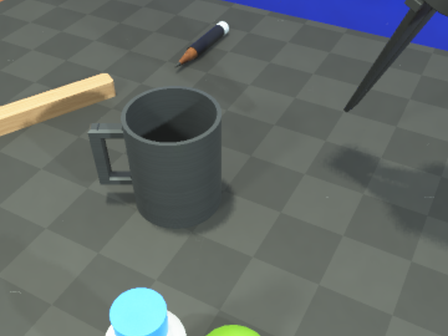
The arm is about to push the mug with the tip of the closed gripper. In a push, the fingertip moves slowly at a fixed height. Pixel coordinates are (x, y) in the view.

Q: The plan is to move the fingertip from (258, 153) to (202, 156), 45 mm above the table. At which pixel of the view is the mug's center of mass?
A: (168, 164)

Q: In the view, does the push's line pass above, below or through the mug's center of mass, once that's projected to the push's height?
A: Through it

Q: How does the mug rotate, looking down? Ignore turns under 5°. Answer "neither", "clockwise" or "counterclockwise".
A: neither
